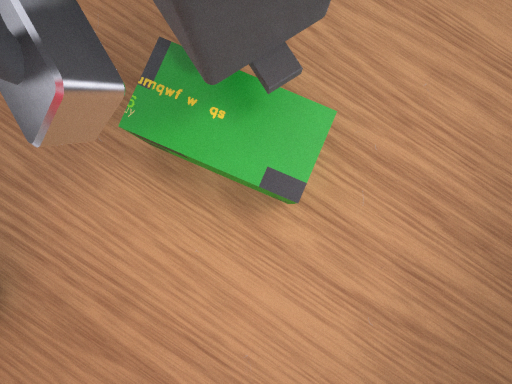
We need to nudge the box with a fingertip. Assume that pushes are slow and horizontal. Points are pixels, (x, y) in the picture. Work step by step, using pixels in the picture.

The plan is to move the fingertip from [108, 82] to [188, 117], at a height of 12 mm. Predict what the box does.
Center of mass: [231, 130]
Looking along the push, its line passes 1 mm right of the center of mass.
That leaves almost no lever to turn it.
Answer: It slides along with almost no turn.
